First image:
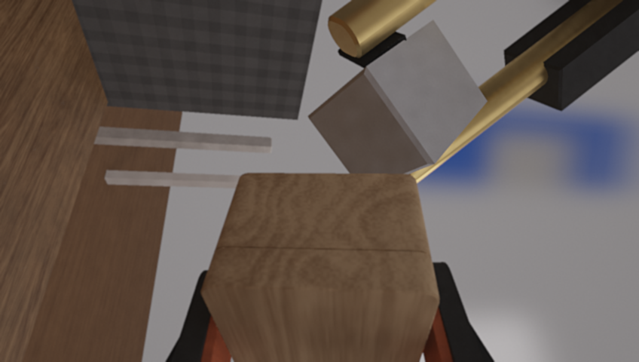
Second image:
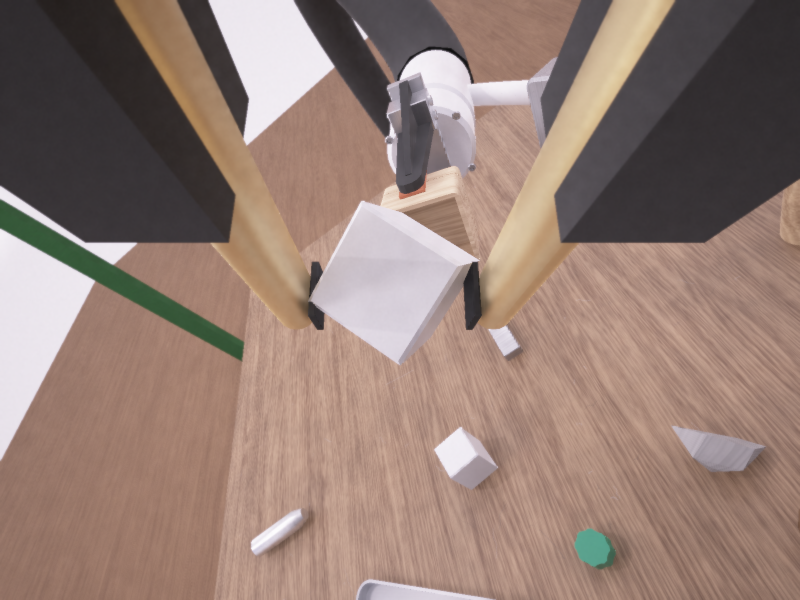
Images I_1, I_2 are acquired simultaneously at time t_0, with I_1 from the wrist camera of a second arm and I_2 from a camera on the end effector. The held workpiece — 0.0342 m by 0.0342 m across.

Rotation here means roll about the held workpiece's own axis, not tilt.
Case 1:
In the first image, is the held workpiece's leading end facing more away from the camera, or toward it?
toward
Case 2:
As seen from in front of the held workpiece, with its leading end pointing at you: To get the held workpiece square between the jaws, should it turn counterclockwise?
no
